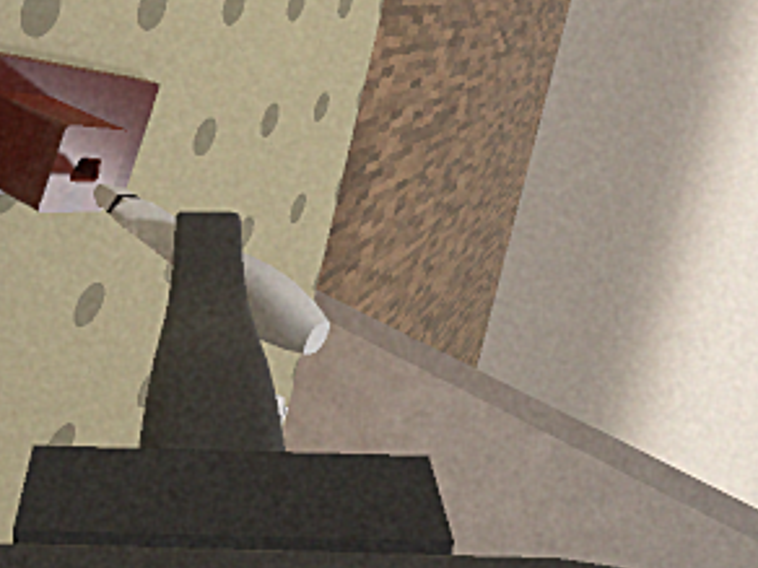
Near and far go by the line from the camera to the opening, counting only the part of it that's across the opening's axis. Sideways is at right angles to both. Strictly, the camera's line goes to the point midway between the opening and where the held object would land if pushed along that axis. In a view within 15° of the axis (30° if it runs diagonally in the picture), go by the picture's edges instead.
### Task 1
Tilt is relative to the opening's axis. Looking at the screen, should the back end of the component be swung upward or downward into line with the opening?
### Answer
upward
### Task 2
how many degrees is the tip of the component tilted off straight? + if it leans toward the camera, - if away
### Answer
-2°
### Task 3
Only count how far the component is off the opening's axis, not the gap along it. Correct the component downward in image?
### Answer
No
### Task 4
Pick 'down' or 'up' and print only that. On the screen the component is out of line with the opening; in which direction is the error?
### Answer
down
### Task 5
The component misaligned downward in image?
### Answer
Yes
